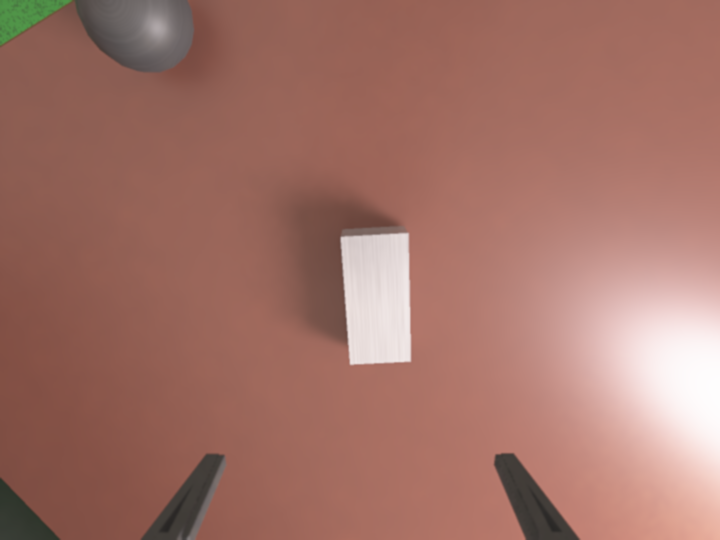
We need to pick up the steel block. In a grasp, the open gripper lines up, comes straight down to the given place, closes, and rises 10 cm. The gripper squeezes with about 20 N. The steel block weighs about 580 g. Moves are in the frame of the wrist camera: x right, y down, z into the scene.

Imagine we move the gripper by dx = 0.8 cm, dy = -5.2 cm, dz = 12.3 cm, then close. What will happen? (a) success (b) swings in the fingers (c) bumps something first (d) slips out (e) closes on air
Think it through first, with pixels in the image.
Open fingertips: [306, 280] and [438, 280]
Their height above the table: 1.1 cm
Way in: clear.
The fingers overlap it by 1.1 cm from their tips.
Width at the pads: 4.0 cm
Once gripped, the pads press on it head-on.
Weight: about 580 g
Center of mass: [376, 295], 1.1 cm horizontally from the middle of where it's gripped
The pads can hold that.
Answer: a
